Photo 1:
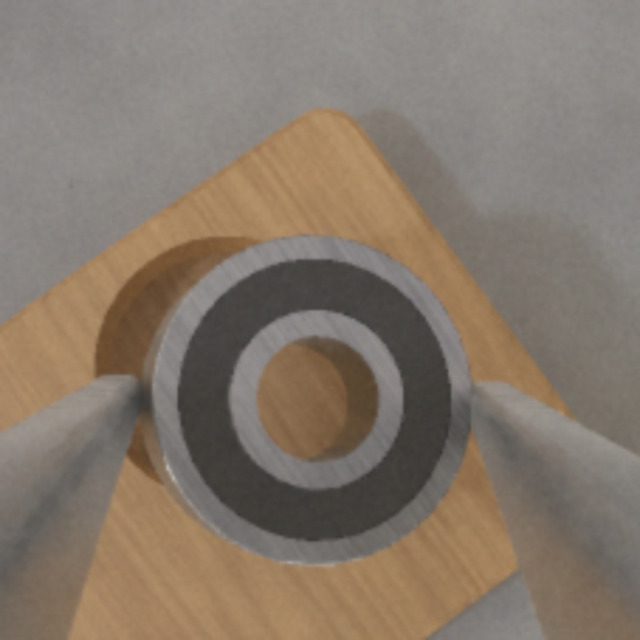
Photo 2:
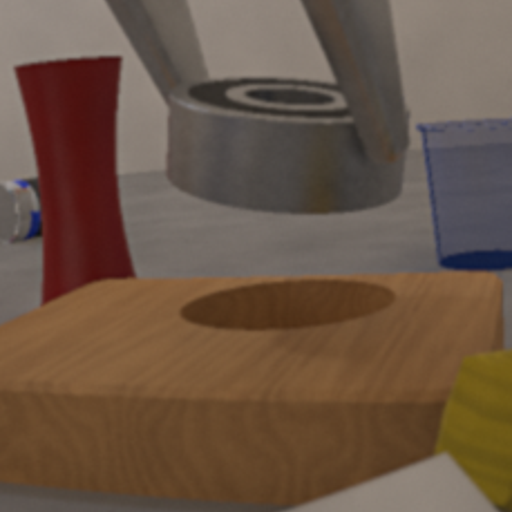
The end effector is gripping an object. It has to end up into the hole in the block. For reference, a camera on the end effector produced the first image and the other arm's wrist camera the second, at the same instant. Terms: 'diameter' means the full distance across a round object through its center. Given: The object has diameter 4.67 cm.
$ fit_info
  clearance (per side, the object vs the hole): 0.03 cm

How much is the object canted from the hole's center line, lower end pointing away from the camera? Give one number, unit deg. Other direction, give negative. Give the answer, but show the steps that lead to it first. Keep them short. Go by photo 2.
If it were straight, the object would be seen about 85° from end-on
It's seen about 74° from end-on
Its tail end leans 85 - 74 = 11° towards the camera, so its lower end points away from the camera
=> 11
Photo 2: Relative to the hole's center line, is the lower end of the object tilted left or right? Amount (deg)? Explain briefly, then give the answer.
Lower end at [284, 177]
10 mm back along its center line: [288, 128]
If it were straight, that would be at [280, 127]
The difference has a component of 6.9 px right
At about 5.11 px/mm, that's 6.9 / 5.11 = 1.4 mm
Its tail end leans asin(1.4 / 10) = 8° that way, so its lower end points left
=> left, 8 degrees
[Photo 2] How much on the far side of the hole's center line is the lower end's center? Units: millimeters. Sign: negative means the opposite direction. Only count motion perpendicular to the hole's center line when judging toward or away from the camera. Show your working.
Lower end at [284, 177], hole at [287, 302]
Gap along the axis ≈ 28.3 mm
Pushed straight in, it lands at [295, 316]
Its miss has a component of 14.9 px towards the camera
Scale that way ≈ 1.08 px/mm
Offset = 14.9 / 1.08 = 13.8 mm
=> -13.8
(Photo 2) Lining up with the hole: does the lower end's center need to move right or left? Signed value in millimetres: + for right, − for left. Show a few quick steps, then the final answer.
Lower end at [284, 177], hole at [287, 302]
Gap along the axis ≈ 28.3 mm
Pushed straight in, it lands at [295, 316]
Its miss has a component of 6.5 px right
Scale that way ≈ 4.76 px/mm
Offset = 6.5 / 4.76 = 1.4 mm
=> -1.4
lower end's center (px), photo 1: [291, 403]
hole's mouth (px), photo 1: [225, 368]
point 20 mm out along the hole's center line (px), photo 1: [218, 358]
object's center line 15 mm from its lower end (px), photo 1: [316, 399]
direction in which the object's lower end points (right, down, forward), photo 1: [-0.35, 0.13, 0.93]
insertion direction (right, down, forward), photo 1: [-0.12, 0.14, 0.98]
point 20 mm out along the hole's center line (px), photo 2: [280, 211]
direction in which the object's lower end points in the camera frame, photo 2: [-0.06, 0.94, 0.33]
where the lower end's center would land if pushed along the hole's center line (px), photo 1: [292, 410]
